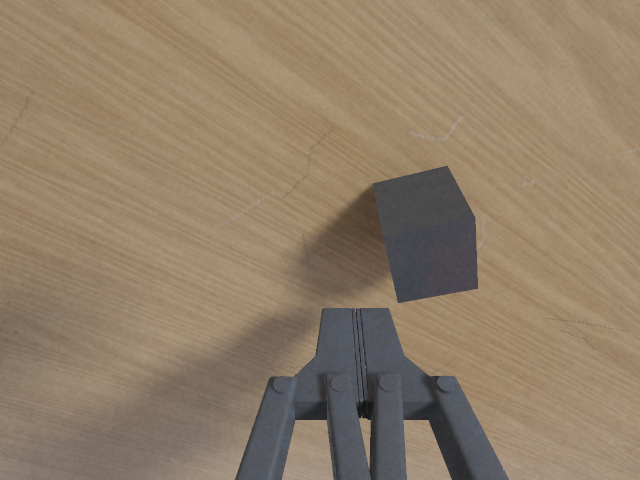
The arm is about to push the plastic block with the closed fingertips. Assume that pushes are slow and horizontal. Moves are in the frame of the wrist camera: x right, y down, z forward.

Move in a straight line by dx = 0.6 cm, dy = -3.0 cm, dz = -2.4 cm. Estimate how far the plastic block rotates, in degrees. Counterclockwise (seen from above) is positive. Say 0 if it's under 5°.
-47
